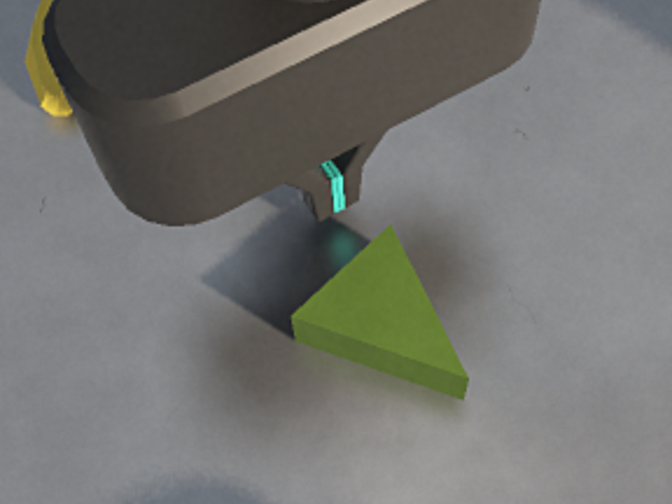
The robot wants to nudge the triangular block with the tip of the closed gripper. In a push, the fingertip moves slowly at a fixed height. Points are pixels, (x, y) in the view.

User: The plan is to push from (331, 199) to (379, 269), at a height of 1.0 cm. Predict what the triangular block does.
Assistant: It slides, and turns clockwise by about 15° (seen from above).
